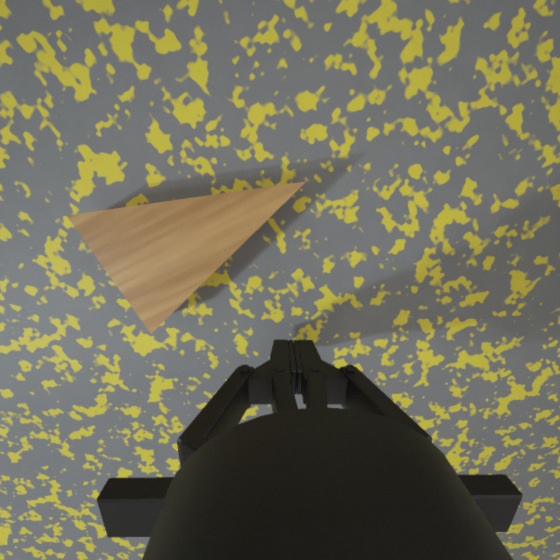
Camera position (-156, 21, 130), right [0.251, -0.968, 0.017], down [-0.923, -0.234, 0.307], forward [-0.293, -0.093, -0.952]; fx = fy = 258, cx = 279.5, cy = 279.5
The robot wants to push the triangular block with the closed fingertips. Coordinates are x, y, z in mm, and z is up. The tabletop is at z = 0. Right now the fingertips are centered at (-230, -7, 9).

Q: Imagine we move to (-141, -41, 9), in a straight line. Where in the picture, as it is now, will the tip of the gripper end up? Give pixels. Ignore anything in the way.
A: (416, 199)

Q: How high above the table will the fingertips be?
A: 9 mm

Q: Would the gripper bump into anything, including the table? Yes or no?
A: No

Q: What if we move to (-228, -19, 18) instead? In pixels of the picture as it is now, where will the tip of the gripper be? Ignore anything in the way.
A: (316, 361)

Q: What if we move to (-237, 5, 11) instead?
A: (266, 359)

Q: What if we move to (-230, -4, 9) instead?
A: (286, 348)

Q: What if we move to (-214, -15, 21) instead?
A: (318, 340)
